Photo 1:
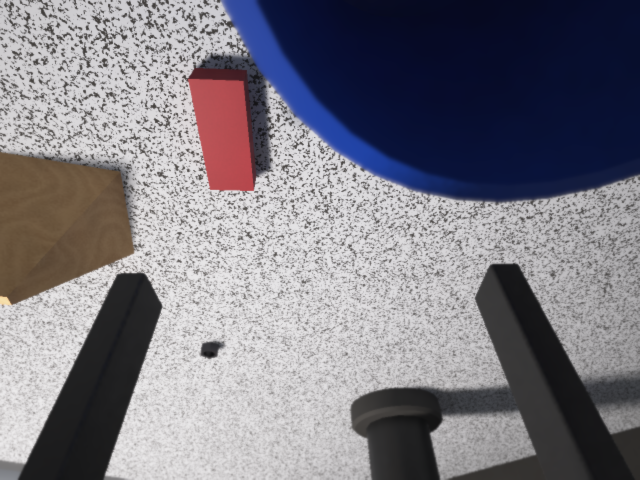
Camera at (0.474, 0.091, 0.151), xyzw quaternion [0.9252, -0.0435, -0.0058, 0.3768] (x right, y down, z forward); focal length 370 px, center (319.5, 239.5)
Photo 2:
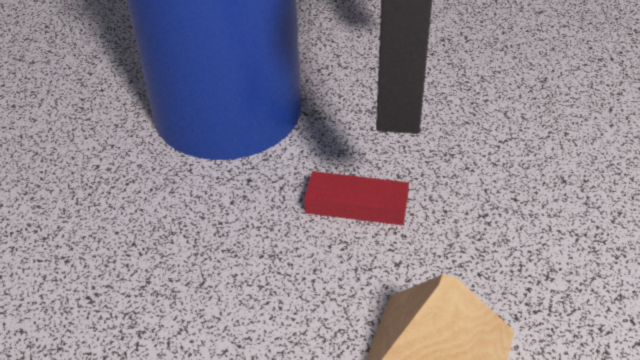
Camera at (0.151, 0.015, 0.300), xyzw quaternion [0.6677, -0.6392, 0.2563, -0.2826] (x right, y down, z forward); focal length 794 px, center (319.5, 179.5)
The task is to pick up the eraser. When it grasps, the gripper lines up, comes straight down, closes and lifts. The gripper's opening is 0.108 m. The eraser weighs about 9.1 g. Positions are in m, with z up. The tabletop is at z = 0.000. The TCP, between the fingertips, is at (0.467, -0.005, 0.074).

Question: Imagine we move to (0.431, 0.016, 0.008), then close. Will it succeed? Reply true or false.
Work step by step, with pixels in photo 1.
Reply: Open fingertips: (97, 140) and (352, 134)
Their height above the table: 0.008 m
Way in: clear.
The fingers overlap it by 0.004 m from their tips.
Width at the pads: 0.020 m
Once gripped, the pads press on it head-on.
Weight: about 9.1 g
Center of mass: (226, 134), 0.000 m horizontally from the middle of where it's gripped
The pads can hold that.
Answer: true
